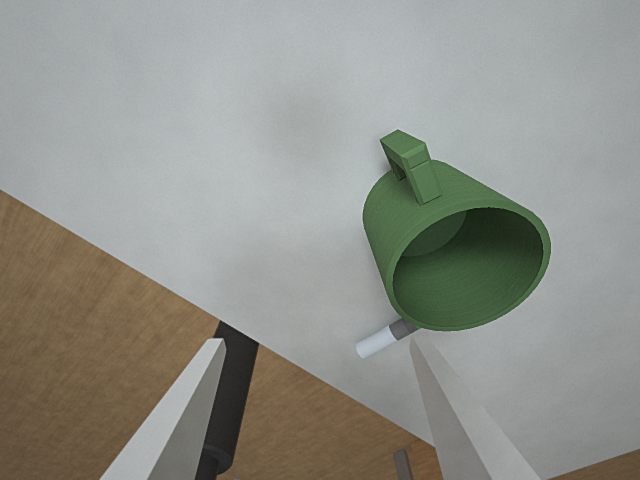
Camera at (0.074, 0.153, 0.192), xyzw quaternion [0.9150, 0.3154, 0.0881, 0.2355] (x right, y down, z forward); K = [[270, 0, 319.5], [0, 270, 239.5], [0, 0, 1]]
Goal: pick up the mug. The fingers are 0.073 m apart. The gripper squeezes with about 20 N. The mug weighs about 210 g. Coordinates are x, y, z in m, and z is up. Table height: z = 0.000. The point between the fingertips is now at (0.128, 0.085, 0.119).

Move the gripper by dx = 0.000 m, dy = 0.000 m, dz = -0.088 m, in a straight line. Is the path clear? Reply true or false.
false

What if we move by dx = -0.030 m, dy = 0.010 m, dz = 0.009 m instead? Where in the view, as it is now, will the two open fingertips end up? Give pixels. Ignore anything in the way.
(144, 311) and (376, 309)

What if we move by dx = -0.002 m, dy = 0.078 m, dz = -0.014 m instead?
(347, 175) and (568, 174)
